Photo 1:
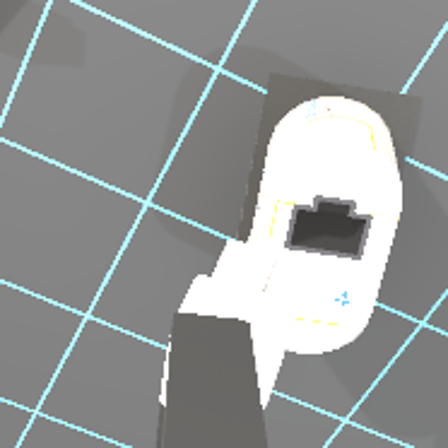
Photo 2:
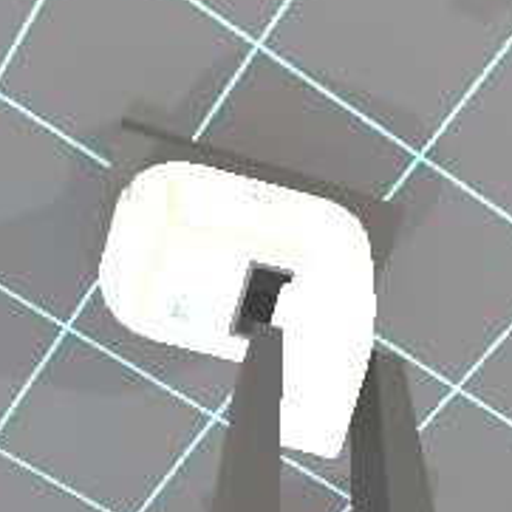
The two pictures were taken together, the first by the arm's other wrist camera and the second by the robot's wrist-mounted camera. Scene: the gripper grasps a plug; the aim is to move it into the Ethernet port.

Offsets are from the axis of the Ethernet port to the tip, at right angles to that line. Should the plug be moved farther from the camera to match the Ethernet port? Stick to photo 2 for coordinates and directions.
Yes
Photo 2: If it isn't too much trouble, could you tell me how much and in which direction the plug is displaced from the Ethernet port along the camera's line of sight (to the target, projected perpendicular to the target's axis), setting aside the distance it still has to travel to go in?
11.1 mm toward the camera
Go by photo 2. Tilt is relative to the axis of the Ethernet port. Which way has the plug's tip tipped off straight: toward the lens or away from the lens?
Away from the lens, by 12°.
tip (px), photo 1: (261, 264)
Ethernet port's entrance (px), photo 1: (327, 232)
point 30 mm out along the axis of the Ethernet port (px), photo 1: (336, 325)
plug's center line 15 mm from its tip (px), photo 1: (240, 315)
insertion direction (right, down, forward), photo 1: [0.05, -0.59, 0.80]
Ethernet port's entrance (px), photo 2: (266, 304)
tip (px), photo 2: (308, 309)
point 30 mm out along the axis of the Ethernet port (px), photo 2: (260, 412)
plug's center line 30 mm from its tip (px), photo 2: (311, 386)
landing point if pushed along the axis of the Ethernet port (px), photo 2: (308, 242)
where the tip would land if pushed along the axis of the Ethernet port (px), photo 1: (261, 205)
